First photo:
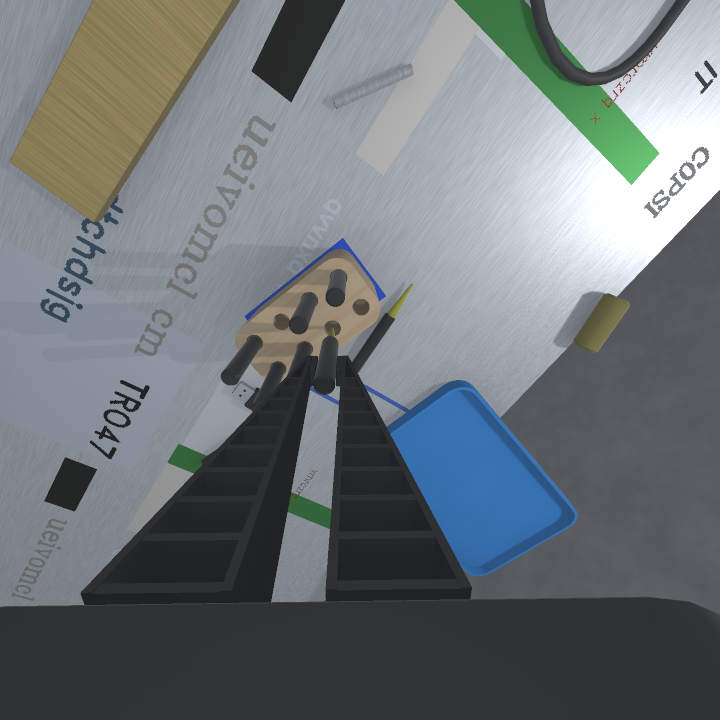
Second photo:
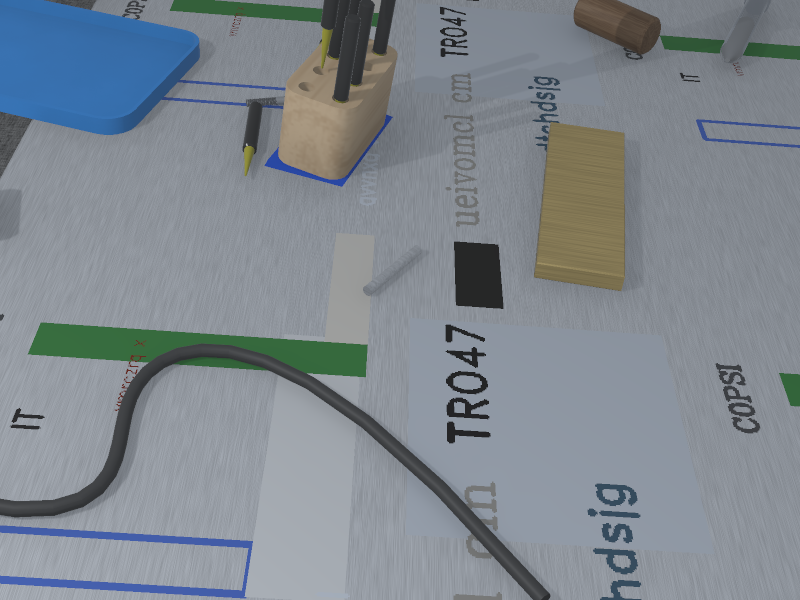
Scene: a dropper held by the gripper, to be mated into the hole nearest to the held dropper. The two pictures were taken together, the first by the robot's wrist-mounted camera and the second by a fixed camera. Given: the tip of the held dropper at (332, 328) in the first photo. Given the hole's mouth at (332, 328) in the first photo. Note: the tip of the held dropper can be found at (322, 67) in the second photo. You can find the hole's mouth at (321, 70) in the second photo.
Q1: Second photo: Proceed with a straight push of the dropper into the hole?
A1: Yes. It's lined up and straight, so guide it straight in.
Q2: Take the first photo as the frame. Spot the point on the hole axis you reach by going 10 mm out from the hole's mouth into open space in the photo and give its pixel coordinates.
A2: (331, 333)
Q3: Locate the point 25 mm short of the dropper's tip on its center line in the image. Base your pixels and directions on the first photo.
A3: (330, 343)
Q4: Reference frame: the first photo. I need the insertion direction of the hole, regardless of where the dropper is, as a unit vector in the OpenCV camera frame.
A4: [-0.02, -0.36, 0.93]
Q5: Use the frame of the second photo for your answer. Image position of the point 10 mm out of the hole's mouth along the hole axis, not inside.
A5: (323, 54)
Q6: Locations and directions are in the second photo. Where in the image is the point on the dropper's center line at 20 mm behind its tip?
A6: (326, 36)
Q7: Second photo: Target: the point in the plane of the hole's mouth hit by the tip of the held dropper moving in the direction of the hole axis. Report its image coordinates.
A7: (321, 71)
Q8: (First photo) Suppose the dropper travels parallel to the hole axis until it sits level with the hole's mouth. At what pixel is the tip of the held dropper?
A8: (332, 327)
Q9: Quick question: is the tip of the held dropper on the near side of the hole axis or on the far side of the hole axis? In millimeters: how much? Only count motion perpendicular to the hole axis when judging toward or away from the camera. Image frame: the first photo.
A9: 0.7 mm to the near side
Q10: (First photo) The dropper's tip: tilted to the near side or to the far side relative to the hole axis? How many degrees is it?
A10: 0 degrees
